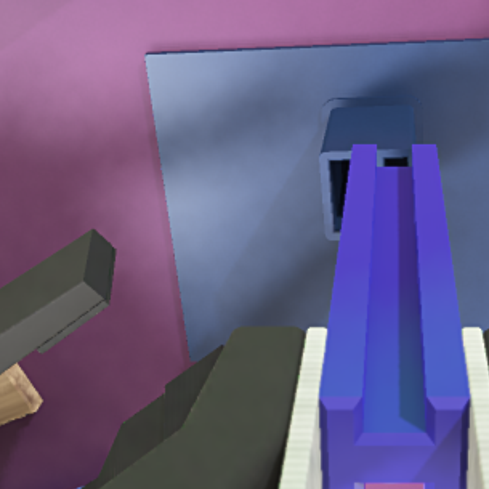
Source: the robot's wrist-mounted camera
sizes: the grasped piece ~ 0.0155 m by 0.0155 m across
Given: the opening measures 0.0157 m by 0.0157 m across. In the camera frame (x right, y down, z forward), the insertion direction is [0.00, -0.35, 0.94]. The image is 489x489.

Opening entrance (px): (370, 195)
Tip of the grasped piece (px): (394, 181)
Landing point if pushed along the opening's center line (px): (394, 163)
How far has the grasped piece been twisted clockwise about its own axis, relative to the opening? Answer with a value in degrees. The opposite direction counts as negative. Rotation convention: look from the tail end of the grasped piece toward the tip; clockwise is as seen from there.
2
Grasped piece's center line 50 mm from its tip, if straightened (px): (394, 319)
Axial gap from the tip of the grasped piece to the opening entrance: 9.9 mm
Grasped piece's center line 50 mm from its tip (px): (394, 319)
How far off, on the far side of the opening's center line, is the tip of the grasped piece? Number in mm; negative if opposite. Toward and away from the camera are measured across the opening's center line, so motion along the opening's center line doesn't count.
-7.3
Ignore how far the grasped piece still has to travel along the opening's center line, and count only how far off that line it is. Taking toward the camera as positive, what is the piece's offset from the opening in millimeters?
7.3 mm
